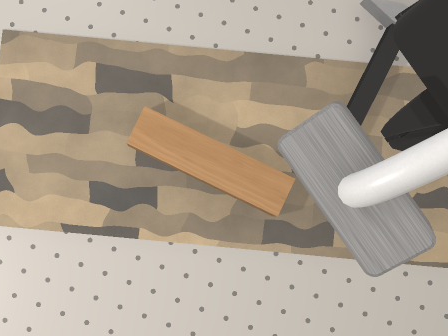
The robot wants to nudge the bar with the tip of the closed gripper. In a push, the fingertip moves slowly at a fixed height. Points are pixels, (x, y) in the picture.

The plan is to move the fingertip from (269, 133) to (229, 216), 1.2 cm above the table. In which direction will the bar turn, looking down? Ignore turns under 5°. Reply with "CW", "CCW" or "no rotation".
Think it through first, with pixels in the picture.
In the picture, it goes mostly down.
The center of mass is at (209, 162).
The push's line passes right of the center of mass.
Pushing down, right of the center of mass, turns it clockwise.
Answer: CW
